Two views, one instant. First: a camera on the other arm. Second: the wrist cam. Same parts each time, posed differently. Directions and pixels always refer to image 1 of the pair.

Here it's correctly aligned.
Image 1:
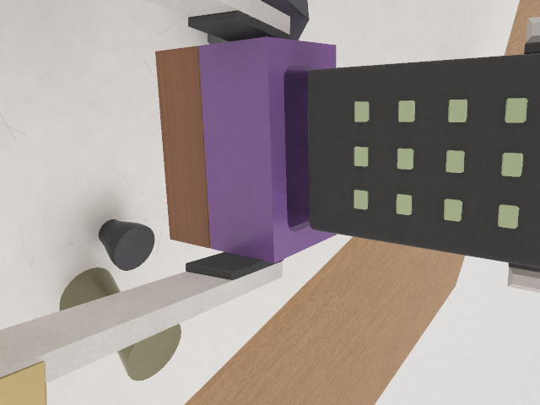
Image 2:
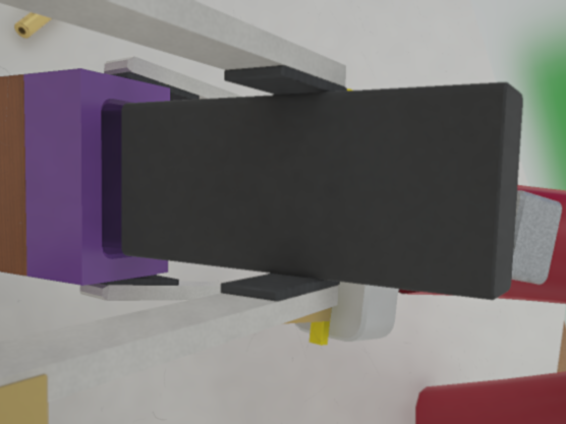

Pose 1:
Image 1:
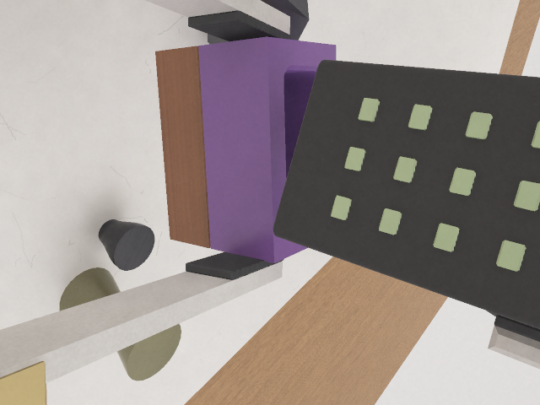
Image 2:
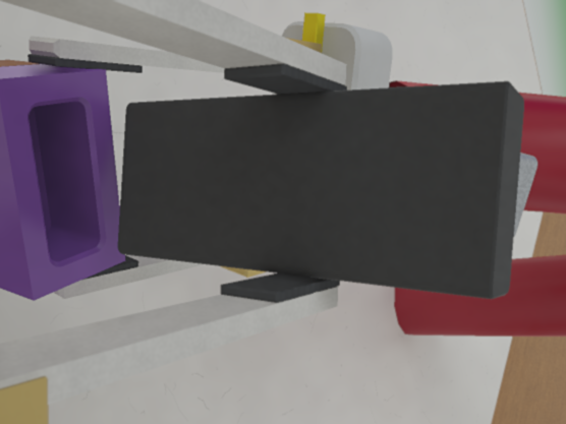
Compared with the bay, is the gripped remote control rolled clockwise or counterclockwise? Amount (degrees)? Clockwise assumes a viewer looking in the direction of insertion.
Clockwise, 19°
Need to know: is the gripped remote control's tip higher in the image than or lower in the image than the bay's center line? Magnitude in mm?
Lower, 1 mm
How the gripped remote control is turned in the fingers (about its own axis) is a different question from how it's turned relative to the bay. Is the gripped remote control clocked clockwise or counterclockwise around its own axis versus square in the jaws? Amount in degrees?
Clockwise, 4°
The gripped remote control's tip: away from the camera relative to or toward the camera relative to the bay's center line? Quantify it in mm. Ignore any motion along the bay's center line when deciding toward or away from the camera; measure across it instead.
Toward, 16 mm
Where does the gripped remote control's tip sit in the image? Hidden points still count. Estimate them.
[312, 154]

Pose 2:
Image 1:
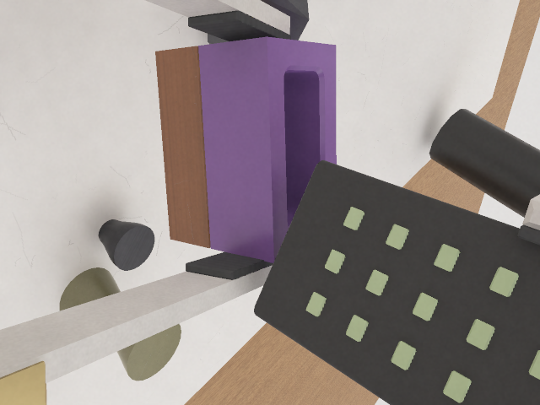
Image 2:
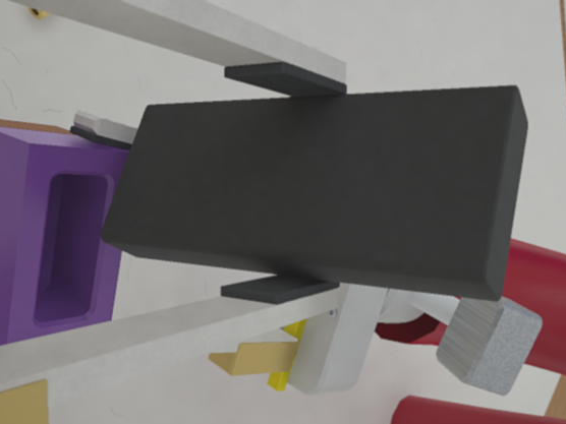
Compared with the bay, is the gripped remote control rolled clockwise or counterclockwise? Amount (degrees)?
Clockwise, 24°
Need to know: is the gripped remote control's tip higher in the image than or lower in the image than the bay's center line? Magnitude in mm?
Lower, 27 mm
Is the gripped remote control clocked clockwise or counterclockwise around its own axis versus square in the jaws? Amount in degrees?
Clockwise, 24°
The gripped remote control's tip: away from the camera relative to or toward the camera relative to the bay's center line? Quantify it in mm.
Toward, 9 mm
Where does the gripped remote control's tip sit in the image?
[301, 241]
